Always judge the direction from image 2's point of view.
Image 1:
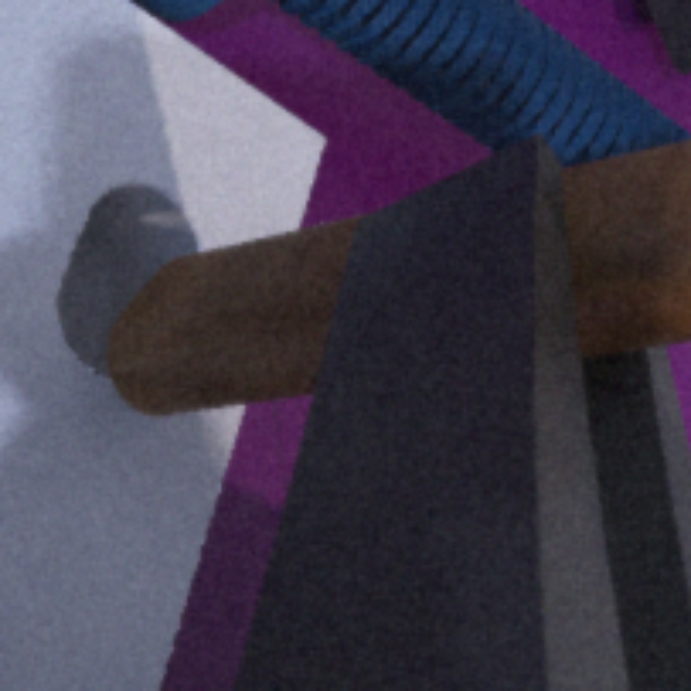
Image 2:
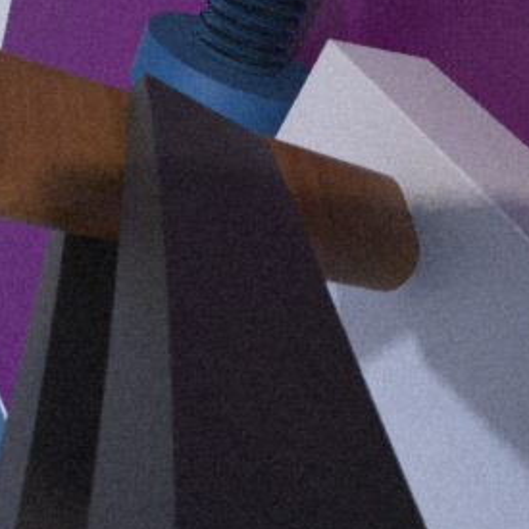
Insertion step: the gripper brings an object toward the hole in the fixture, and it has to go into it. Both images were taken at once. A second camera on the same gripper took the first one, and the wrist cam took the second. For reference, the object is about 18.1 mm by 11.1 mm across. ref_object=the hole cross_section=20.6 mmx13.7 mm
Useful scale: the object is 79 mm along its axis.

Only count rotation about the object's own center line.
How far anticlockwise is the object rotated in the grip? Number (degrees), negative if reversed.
-13

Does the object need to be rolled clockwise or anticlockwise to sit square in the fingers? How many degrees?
13° anticlockwise

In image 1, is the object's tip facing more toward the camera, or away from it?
away
